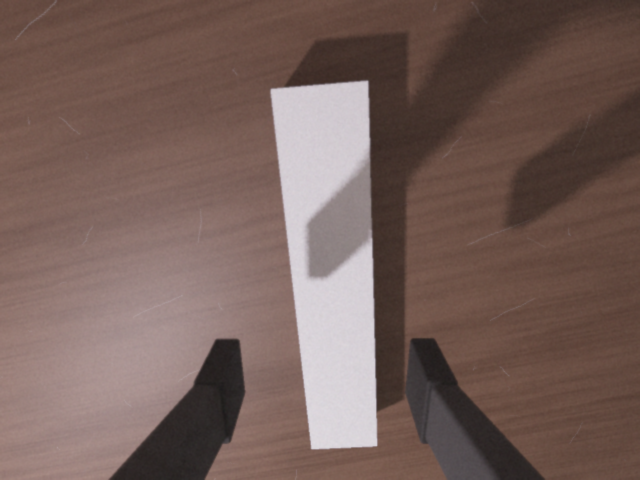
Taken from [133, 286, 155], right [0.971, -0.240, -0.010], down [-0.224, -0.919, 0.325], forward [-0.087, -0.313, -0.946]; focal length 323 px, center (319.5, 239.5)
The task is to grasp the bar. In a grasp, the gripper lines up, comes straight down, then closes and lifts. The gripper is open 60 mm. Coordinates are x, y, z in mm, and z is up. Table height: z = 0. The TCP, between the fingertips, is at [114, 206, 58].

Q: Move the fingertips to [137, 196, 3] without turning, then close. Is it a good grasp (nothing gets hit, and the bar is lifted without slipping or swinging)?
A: No.

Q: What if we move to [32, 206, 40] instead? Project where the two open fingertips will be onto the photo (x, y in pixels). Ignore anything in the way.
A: [75, 374] and [211, 374]

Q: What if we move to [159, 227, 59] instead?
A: [351, 294] and [534, 293]

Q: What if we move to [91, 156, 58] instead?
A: [230, 472] and [372, 472]

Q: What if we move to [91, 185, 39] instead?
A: [219, 385] and [353, 385]

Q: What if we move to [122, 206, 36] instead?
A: [274, 328] and [414, 328]

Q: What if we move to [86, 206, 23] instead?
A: [204, 326] and [329, 326]
